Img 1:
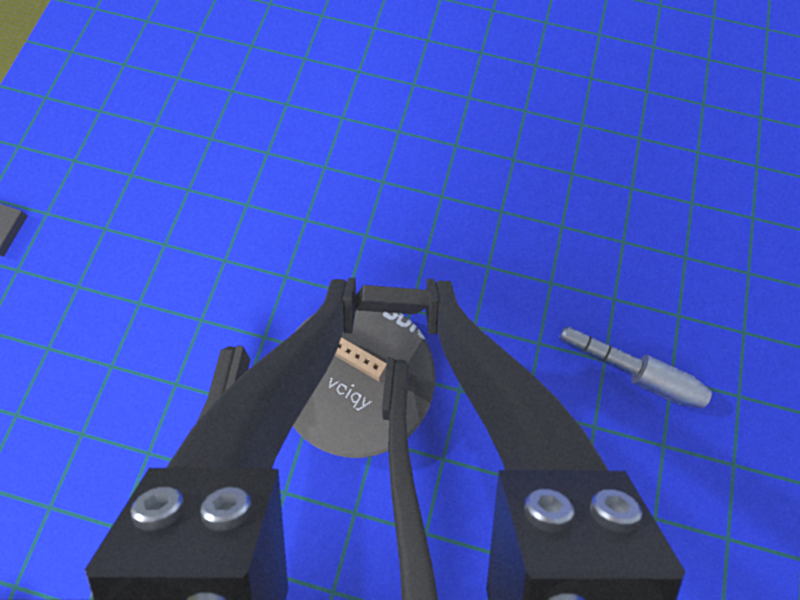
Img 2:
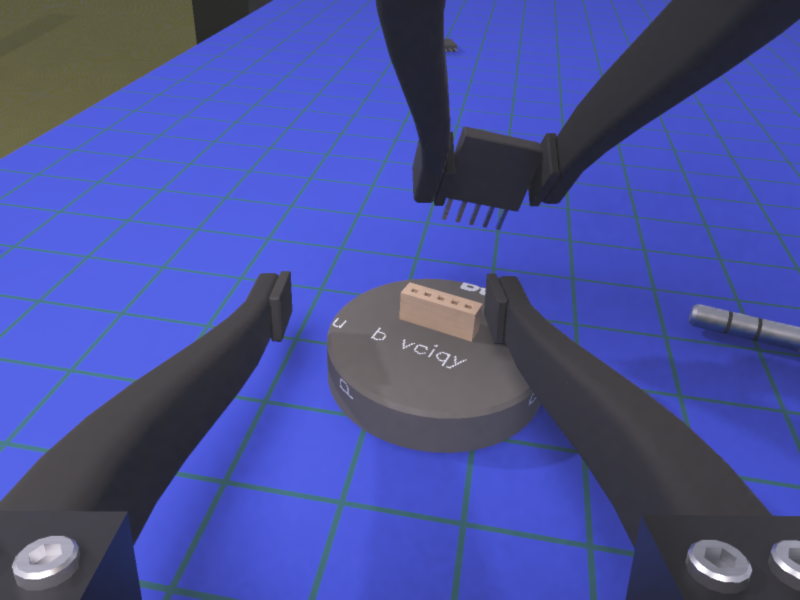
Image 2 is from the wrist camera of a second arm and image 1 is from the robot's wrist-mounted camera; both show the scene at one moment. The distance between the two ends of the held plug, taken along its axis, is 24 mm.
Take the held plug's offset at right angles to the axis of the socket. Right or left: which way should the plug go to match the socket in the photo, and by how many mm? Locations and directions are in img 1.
Left, 7.9 mm
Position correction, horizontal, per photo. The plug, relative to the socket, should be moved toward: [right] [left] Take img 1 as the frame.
Left
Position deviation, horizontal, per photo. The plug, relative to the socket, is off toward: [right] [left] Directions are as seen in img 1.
Right
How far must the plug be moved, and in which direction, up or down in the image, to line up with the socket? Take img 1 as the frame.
12.1 mm down
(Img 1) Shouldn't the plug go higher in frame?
No
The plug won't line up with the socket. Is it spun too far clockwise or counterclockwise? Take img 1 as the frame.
It's spun 29° too far counterclockwise.
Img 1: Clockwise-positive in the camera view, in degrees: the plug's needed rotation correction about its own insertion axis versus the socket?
29°
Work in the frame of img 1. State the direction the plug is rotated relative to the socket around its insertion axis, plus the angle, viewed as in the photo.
counterclockwise, 29°
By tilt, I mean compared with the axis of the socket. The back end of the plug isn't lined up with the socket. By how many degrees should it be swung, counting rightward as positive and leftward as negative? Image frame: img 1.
-11°
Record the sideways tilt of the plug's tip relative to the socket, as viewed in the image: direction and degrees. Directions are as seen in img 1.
Left, 11°
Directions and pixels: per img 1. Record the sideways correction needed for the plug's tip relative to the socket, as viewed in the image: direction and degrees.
Right, 11°
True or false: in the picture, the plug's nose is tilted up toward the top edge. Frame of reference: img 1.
True
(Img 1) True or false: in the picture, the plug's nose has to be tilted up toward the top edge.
False
